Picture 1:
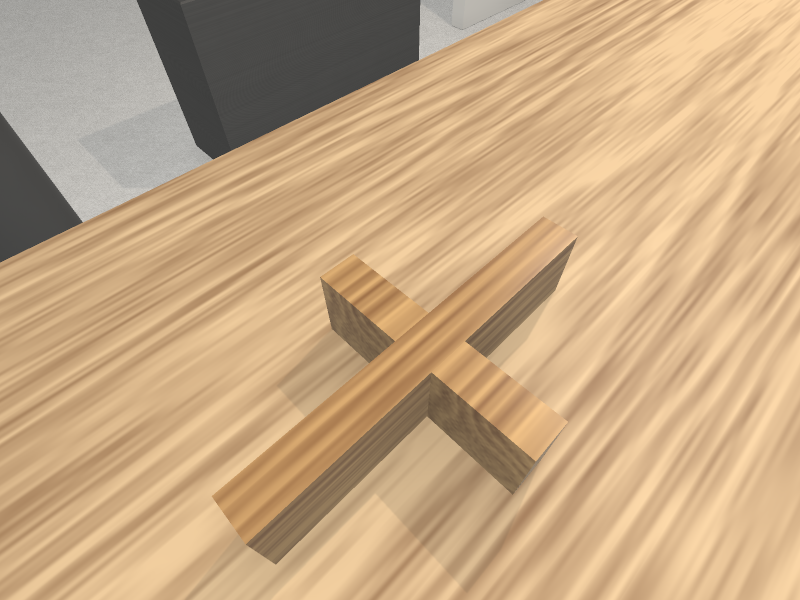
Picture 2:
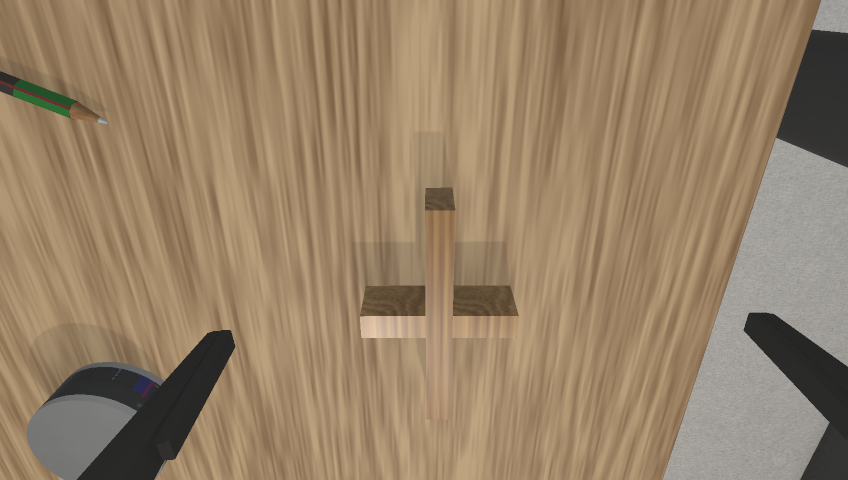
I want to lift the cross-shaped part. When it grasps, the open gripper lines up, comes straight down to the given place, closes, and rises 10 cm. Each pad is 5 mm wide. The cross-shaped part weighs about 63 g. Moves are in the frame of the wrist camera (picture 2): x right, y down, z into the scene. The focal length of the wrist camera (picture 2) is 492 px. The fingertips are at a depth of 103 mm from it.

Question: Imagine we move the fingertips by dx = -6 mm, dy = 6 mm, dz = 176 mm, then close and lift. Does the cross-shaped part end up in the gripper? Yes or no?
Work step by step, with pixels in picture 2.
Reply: Open fingertips: (342, 286) and (531, 279)
Their height above the table: 20 mm
Way in: clear.
The fingers overlap it by 12 mm from their tips.
Width at the pads: 14 mm
Once gripped, the pads press on it head-on.
Weight: about 63 g
Center of mass: (438, 310), 22 mm horizontally from the middle of where it's gripped
The pads can hold that.
Answer: Yes
